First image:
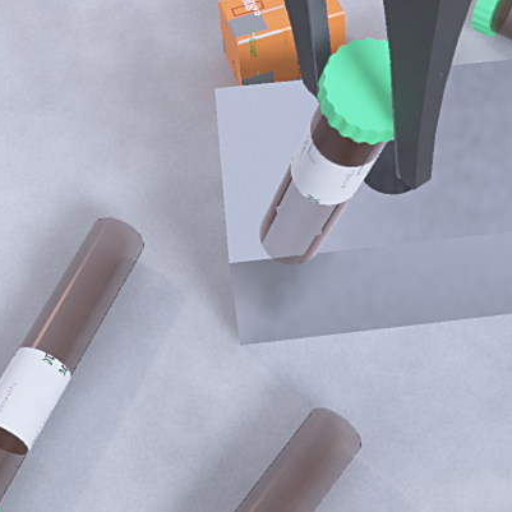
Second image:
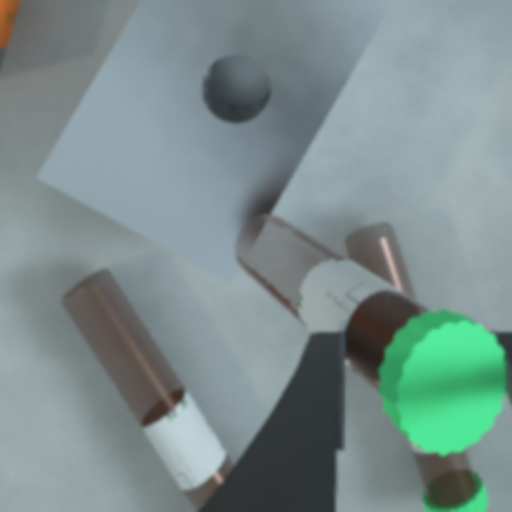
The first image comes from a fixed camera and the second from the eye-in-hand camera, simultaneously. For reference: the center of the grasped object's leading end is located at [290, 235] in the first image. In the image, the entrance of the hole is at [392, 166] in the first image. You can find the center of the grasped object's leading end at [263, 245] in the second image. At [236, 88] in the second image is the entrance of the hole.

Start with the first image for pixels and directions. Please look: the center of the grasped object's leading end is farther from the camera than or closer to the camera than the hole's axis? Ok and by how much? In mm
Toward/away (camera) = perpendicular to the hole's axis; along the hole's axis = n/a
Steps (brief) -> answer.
Leading end at [290, 235], hole at [392, 166]
Gap along the axis ≈ 11.9 mm
Pushed straight in, it lands at [292, 259]
Its miss has a component of 90.9 px closer to the camera
Scale that way ≈ 2.9 px/mm
Offset = 90.9 / 2.9 = 31.3 mm
Answer: Closer, 31.3 mm
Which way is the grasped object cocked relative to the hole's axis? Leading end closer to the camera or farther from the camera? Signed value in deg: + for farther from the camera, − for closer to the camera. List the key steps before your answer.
Leading end at [290, 235]
50 mm back along its center line: [327, 168]
If it were straight, that would be at [282, 120]
The difference has a component of 42.0 px closer to the camera
At about 3.3 px/mm, that's 42.0 / 3.3 = 12.7 mm
Its tail end leans asin(12.7 / 50) = 15° that way, so its leading end points farther from the camera
Answer: 15
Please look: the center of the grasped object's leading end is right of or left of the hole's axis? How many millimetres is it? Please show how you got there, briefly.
Leading end at [290, 235], hole at [392, 166]
Gap along the axis ≈ 11.9 mm
Pushed straight in, it lands at [292, 259]
Its miss has a component of 102.0 px left
Scale that way ≈ 3.51 px/mm
Offset = 102.0 / 3.51 = 29.1 mm
Answer: Left, 29.1 mm
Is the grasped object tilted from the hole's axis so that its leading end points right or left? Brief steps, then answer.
Leading end at [290, 235]
50 mm back along its center line: [327, 168]
If it were straight, that would be at [282, 120]
The difference has a component of 44.9 px right
At about 4.16 px/mm, that's 44.9 / 4.16 = 10.8 mm
Its tail end leans asin(10.8 / 50) = 12° that way, so its leading end points left
Answer: Left
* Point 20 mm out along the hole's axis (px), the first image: [393, 124]
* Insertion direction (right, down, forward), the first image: [-0.01, 0.63, 0.77]
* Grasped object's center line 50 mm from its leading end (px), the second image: [336, 299]
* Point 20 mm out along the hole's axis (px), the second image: [232, 96]
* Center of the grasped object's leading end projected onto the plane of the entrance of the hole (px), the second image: [264, 233]
